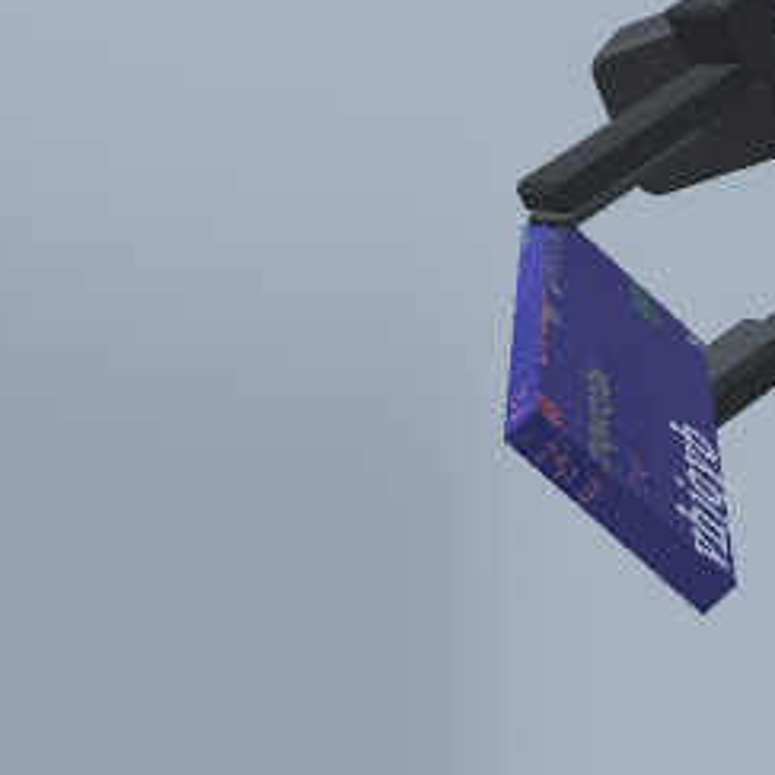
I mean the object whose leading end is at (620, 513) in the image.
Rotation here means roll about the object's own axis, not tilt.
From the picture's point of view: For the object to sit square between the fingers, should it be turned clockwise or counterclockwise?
clockwise
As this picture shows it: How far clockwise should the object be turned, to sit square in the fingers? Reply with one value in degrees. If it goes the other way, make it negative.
22
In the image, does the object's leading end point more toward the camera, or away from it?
toward
